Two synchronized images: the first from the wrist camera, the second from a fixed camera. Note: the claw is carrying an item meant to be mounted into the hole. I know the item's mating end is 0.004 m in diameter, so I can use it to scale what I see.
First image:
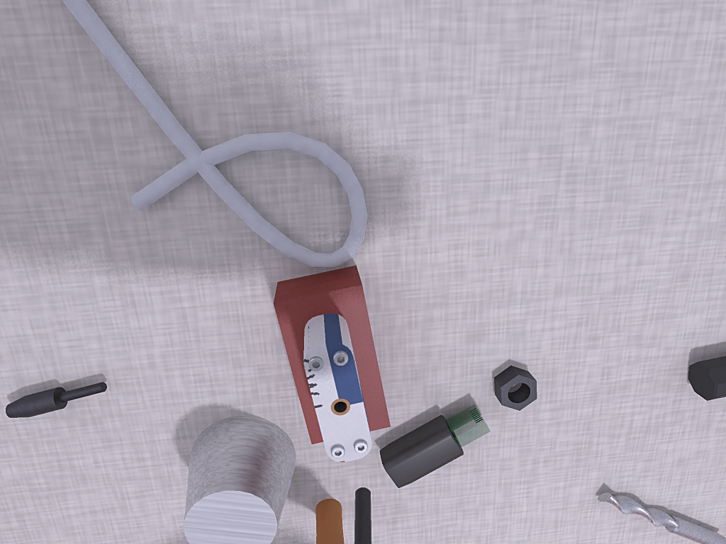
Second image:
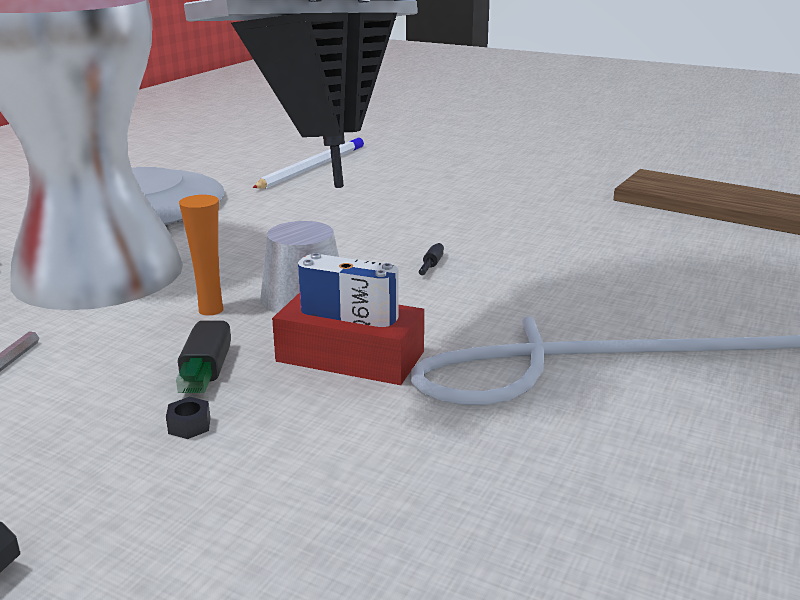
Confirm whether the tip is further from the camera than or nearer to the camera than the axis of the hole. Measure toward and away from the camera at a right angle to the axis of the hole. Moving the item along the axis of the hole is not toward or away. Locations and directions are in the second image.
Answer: Nearer

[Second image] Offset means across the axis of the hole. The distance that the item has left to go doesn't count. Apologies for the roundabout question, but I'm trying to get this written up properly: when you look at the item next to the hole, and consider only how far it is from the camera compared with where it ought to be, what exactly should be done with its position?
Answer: Move it farther from the camera

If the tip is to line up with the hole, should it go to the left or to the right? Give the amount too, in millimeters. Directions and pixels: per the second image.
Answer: Right, 2 mm

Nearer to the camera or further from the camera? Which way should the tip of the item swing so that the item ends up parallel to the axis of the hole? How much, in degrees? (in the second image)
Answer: Further, 10 deg

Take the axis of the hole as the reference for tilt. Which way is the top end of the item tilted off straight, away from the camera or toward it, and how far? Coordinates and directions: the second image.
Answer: Away from the camera, 10 degrees
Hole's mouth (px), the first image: [340, 407]
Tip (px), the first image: [362, 490]
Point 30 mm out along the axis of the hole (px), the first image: [347, 472]
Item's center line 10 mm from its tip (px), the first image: [362, 527]
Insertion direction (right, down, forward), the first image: [-0.11, -0.32, 0.94]
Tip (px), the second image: [339, 187]
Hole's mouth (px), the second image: [346, 265]
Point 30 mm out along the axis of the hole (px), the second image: [343, 201]
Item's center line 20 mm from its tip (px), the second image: [334, 139]
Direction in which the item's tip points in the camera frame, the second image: [0.09, 0.96, 0.28]
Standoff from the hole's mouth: 37 mm
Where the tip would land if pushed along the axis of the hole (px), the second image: [342, 268]
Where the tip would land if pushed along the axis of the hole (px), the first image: [351, 405]
